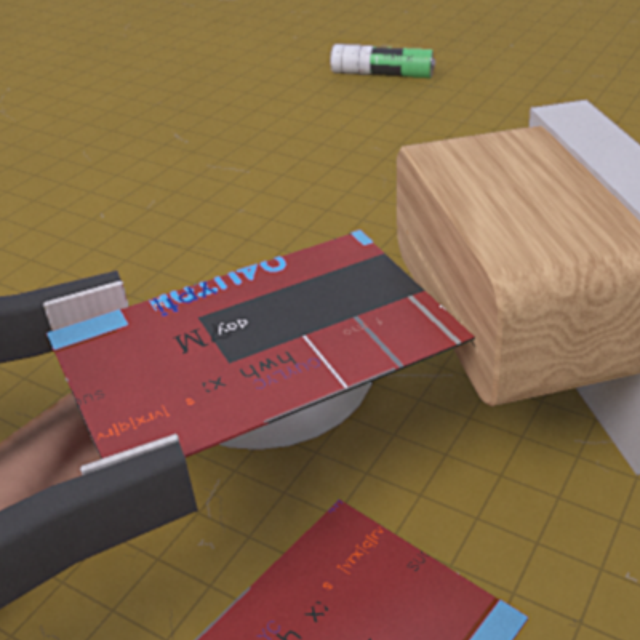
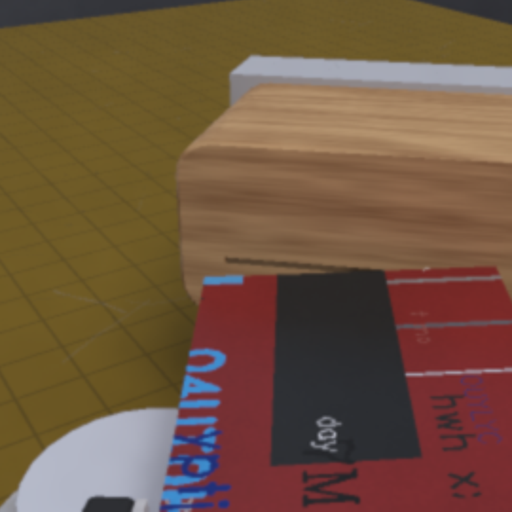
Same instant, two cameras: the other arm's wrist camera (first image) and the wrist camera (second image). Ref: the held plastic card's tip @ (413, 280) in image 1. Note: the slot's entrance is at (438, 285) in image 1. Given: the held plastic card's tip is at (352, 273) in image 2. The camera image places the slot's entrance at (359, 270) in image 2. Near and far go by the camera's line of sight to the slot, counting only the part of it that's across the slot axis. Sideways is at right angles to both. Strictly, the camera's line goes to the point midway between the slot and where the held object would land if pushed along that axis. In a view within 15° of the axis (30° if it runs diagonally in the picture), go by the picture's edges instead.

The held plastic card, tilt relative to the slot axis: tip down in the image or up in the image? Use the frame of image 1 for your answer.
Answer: up
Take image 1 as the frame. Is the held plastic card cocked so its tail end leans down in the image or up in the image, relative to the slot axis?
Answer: down
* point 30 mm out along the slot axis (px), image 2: (326, 356)
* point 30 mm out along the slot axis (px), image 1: (325, 306)
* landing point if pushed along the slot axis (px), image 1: (438, 275)
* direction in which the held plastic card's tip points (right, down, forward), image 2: [-0.09, -0.24, 0.97]
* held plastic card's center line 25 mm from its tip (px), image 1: (326, 311)
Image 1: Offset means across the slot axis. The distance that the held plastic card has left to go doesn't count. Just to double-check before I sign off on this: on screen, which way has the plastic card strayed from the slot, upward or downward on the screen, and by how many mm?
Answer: Upward, 2 mm
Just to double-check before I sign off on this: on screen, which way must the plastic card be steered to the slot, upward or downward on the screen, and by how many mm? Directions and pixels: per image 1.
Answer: Downward, 2 mm
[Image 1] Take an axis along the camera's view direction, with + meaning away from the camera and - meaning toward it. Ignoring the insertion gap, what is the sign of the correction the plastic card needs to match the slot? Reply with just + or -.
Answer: +
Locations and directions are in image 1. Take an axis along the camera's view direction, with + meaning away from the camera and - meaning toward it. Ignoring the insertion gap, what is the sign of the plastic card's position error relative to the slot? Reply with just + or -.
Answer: -
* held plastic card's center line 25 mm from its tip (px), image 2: (361, 346)
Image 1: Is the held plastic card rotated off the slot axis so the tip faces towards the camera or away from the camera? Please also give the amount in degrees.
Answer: 12° away
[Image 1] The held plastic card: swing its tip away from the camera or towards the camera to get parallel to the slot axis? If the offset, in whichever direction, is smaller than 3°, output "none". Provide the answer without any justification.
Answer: towards
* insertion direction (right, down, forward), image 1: [0.96, -0.17, 0.21]
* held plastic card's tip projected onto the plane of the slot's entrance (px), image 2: (358, 256)
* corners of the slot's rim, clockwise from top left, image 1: (407, 230), (475, 345), (475, 349), (407, 234)
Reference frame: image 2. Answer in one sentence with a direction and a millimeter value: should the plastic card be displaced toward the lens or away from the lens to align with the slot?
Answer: It should be displaced 3 mm away from the lens.
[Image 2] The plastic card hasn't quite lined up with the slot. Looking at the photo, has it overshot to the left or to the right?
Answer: It has overshot to the left.
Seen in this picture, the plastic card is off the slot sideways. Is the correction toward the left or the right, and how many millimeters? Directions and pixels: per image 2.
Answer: Toward the right, 1 mm
